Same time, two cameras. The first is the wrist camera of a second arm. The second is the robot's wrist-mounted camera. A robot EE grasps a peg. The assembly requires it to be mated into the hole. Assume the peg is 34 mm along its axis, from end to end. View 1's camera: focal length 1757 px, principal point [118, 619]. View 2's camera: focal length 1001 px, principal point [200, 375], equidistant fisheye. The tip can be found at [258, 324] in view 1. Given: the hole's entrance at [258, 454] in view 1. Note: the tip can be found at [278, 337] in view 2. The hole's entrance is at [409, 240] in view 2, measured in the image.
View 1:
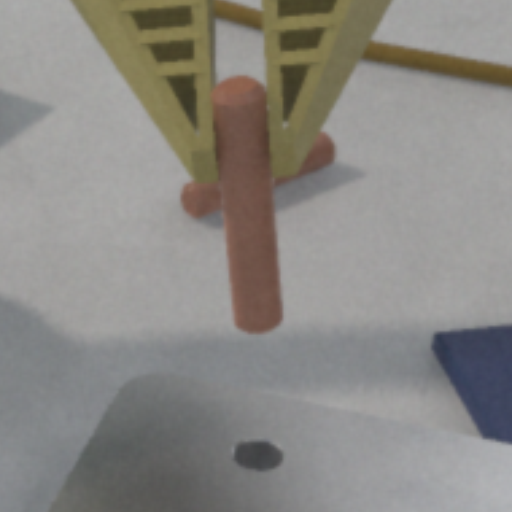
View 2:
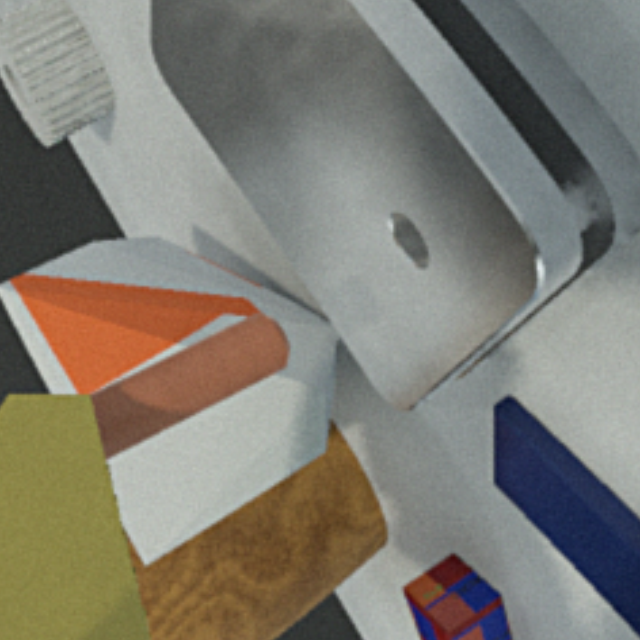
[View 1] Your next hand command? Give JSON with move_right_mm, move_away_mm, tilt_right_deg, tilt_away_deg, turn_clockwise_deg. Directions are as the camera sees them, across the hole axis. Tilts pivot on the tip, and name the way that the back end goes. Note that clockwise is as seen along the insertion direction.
{"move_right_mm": 1.3, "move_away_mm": -2.5, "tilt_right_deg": 8, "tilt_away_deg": 1, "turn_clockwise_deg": 0}
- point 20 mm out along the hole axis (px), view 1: [268, 334]
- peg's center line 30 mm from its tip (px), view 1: [240, 118]
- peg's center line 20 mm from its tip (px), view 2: [112, 420]
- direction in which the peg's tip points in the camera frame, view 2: [0.86, -0.43, 0.28]
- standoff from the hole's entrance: 20 mm
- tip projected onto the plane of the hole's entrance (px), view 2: [423, 250]
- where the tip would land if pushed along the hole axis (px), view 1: [249, 442]
